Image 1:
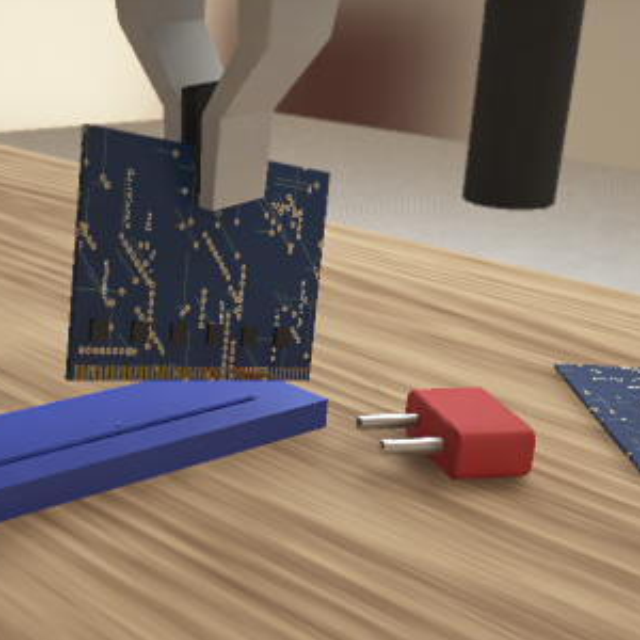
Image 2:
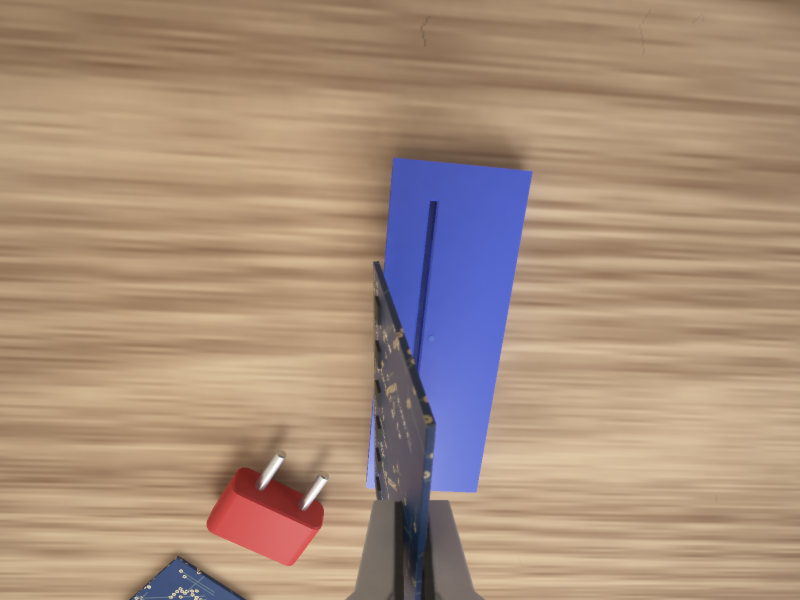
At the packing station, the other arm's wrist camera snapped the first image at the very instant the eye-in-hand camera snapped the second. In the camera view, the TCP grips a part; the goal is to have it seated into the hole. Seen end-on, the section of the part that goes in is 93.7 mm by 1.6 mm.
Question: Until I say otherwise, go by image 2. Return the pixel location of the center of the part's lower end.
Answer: (376, 392)
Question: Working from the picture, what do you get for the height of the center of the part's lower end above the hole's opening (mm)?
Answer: 15.8 mm
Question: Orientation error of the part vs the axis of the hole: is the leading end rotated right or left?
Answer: Left
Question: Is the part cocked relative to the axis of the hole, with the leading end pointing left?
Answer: Yes
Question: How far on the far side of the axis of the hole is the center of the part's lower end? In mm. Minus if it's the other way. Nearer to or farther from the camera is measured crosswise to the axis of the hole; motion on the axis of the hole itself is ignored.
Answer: 11.0
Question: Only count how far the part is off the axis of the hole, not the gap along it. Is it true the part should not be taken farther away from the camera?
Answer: Yes
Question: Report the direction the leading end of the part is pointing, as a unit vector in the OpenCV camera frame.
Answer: [-0.19, -0.49, 0.85]
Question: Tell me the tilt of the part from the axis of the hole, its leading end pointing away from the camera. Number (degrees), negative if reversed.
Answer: -13
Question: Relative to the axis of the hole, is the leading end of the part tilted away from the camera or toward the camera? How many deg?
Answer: Toward, 13°
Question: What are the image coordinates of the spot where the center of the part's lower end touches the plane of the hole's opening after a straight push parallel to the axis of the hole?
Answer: (376, 370)
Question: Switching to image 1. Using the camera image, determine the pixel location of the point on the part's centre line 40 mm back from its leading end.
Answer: (212, 232)
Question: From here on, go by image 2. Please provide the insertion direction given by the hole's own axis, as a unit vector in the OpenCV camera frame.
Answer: [-0.05, -0.30, 0.95]
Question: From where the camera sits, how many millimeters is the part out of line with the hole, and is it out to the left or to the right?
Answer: 16.1 mm, to the left
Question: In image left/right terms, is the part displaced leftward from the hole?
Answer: Yes
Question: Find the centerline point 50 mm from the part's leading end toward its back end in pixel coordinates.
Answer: (407, 537)
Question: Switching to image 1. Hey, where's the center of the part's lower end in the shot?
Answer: (199, 380)
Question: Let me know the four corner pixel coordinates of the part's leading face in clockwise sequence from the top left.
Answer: (72, 380), (299, 380), (304, 381), (76, 381)
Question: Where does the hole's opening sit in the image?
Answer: (127, 429)
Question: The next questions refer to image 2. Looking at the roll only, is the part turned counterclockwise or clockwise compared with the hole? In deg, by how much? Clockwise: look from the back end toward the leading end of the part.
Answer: Counterclockwise, 5°
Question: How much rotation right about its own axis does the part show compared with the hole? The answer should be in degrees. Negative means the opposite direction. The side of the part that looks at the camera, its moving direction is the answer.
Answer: -5
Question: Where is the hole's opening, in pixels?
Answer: (418, 337)
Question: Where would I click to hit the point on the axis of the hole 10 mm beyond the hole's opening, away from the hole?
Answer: (421, 348)
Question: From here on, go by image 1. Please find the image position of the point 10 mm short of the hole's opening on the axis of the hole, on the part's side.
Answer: (128, 396)
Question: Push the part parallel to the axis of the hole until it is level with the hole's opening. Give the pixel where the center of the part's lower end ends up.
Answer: (197, 434)
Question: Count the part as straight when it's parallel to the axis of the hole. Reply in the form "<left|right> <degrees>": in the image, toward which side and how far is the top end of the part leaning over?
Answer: right 3
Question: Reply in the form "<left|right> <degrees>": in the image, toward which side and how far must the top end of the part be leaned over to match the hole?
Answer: left 3
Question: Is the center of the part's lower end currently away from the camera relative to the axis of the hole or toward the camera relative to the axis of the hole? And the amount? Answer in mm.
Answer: Toward, 2.2 mm
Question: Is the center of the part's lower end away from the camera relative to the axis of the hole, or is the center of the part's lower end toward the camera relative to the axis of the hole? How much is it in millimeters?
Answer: Toward, 2.2 mm
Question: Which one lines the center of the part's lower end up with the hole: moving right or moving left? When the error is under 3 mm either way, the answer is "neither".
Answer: Left
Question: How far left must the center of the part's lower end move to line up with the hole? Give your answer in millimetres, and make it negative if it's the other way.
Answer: 19.3
